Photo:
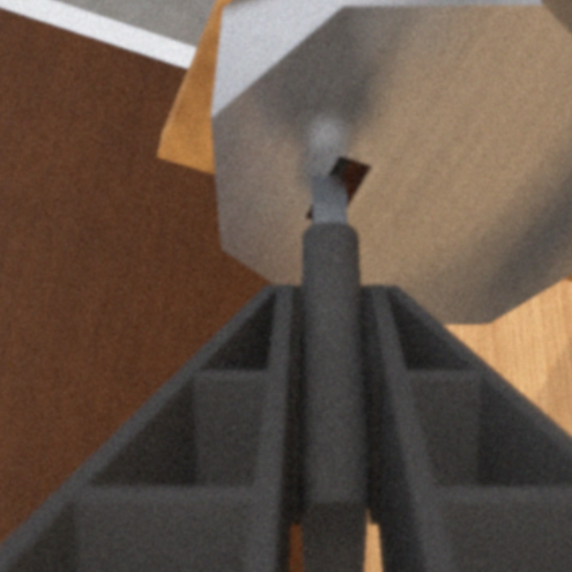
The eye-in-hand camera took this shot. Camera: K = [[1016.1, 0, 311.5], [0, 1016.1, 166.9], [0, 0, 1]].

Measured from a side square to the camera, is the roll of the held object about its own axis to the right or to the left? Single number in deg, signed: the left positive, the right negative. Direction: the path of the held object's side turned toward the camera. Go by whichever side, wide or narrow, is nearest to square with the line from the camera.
-1
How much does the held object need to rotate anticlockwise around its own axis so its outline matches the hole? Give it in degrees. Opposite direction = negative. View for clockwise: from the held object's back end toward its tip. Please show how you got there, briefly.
Across its tip, its midline runs from (312, 207) to (344, 207)
Matched to the hole, that would run from (313, 202) to (343, 211)
So it's rolled about 23° anticlockwise
Final answer: -23
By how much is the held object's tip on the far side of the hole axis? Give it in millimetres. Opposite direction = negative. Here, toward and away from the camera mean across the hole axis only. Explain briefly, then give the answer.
Tip at (328, 207), hole at (337, 192)
Gap along the axis ≈ 0.2 mm
Pushed straight in, it lands at (328, 206)
Its miss has a component of 13.9 px further from the camera
Scale that way ≈ 5.38 px/mm
Offset = 13.9 / 5.38 = 2.6 mm
Final answer: 2.6
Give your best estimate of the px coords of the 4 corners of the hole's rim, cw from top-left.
(339, 155), (372, 165), (335, 227), (304, 217)
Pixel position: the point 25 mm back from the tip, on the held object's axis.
(331, 348)
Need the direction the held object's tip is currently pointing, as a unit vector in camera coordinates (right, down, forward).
[0.00, -0.64, 0.76]
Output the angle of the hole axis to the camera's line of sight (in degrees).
42
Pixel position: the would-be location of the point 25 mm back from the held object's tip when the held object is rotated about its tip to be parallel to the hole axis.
(332, 348)
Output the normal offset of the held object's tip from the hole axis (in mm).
2.9
